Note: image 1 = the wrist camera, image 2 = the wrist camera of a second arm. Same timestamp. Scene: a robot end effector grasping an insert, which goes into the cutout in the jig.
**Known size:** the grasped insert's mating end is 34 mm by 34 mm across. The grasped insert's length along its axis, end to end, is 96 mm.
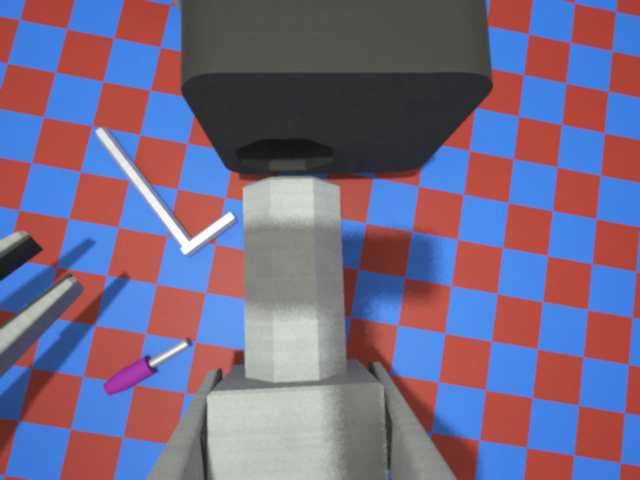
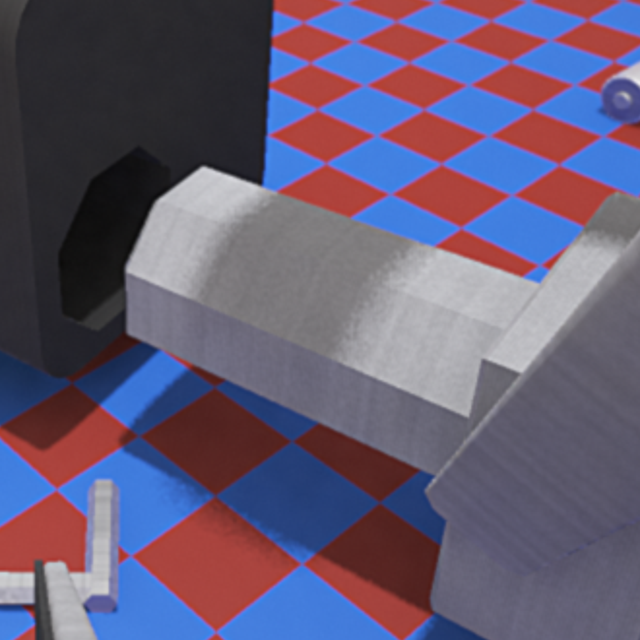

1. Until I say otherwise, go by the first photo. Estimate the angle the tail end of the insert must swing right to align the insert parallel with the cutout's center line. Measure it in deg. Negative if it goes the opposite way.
0.0
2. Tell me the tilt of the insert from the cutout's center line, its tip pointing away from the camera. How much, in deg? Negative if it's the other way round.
0.0
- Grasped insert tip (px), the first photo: (291, 188)
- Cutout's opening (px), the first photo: (286, 156)
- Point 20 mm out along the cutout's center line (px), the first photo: (287, 209)
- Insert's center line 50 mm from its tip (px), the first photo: (295, 325)
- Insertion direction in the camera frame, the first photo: [-0.04, -0.99, 0.11]
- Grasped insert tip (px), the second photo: (174, 257)
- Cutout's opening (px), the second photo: (117, 240)
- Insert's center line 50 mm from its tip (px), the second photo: (422, 357)
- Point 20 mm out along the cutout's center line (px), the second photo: (203, 275)
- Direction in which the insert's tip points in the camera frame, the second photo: [-0.77, -0.33, 0.54]
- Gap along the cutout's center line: 12.3 mm
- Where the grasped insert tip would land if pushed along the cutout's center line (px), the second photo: (123, 236)
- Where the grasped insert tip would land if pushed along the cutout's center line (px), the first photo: (290, 156)
